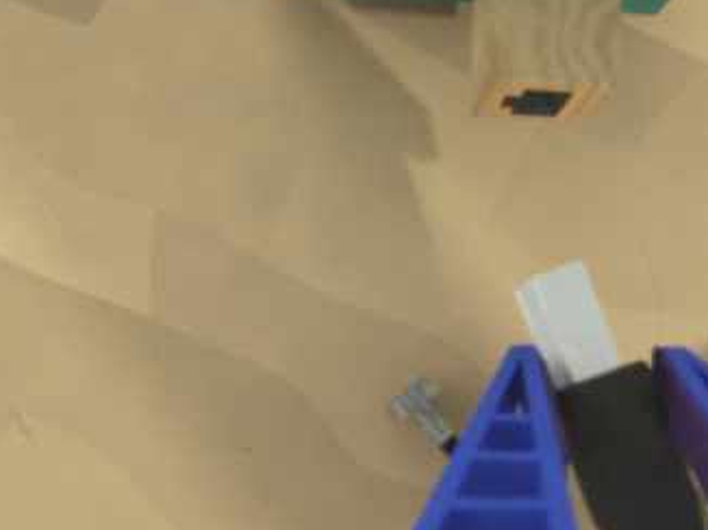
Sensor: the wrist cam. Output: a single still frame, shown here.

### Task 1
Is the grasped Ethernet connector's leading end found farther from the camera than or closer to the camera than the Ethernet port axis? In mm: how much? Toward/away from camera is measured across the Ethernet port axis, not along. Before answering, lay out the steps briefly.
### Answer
Leading end at [553, 273], Ethernet port at [540, 103]
Gap along the axis ≈ 26.6 mm
Pushed straight in, it lands at [557, 79]
Its miss has a component of 23.7 px closer to the camera
Scale that way ≈ 2.26 px/mm
Offset = 23.7 / 2.26 = 10.5 mm
Answer: 10.5 mm closer
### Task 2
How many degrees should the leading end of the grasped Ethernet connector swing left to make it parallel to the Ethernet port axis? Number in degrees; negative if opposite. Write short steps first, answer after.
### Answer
Leading end at [553, 273]
30 mm back along its center line: [633, 482]
If it were straight, that would be at [548, 496]
The difference has a component of 84.6 px right
At about 7.52 px/mm, that's 84.6 / 7.52 = 11.2 mm
Its rear end leans asin(11.2 / 30) = 22° that way, so its leading end points left
Answer: -22
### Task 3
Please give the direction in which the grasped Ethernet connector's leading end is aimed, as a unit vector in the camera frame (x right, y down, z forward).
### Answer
[-0.35, -0.93, 0.04]
